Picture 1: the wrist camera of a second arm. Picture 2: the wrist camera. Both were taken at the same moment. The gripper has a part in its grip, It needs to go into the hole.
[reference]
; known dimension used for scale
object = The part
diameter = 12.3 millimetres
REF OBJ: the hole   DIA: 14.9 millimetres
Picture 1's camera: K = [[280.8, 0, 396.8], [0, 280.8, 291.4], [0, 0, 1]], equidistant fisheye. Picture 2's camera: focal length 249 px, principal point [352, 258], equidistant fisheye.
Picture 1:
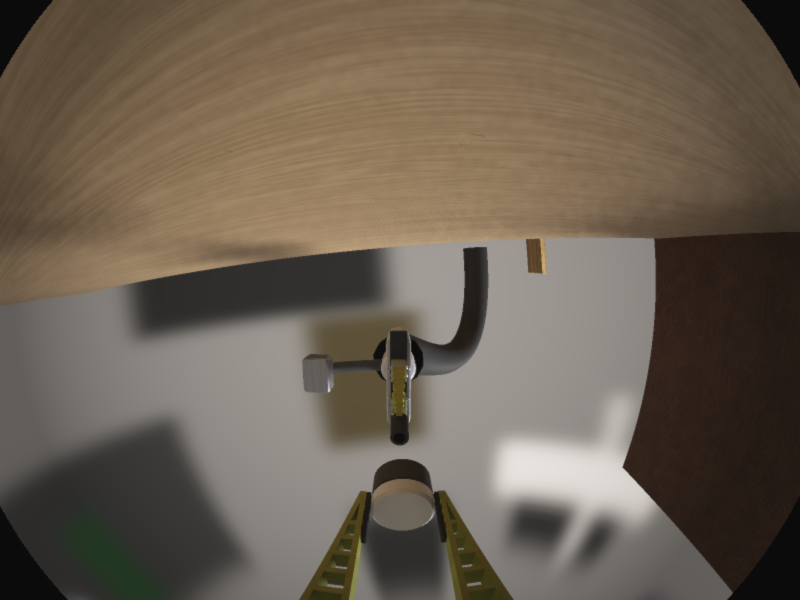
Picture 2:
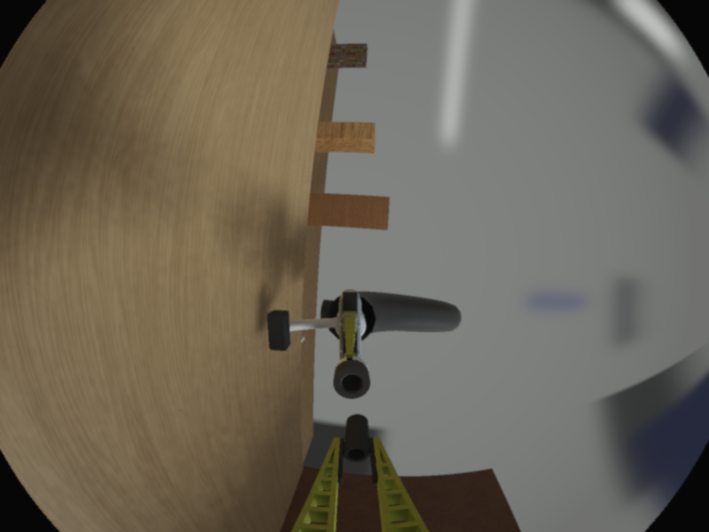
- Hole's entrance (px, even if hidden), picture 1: [402, 480]
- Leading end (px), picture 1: [399, 438]
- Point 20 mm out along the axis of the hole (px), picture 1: [401, 459]
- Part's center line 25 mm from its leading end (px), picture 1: [399, 420]
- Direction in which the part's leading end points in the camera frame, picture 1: [-0.01, 0.04, -1.00]
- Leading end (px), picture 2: [357, 422]
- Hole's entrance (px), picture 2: [351, 383]
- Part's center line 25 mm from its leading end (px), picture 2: [356, 451]
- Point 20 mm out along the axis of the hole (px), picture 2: [351, 397]
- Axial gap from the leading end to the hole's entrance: 50.0 mm
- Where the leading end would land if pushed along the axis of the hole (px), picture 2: [355, 382]
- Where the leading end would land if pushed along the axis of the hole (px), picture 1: [400, 484]
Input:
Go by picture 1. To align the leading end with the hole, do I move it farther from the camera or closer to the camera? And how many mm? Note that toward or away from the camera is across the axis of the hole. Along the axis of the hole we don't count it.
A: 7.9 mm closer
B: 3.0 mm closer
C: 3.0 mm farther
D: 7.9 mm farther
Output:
B
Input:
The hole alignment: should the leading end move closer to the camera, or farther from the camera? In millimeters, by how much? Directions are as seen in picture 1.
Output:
Closer, 3.0 mm
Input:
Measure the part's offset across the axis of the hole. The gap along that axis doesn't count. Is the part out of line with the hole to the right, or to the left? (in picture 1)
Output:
left
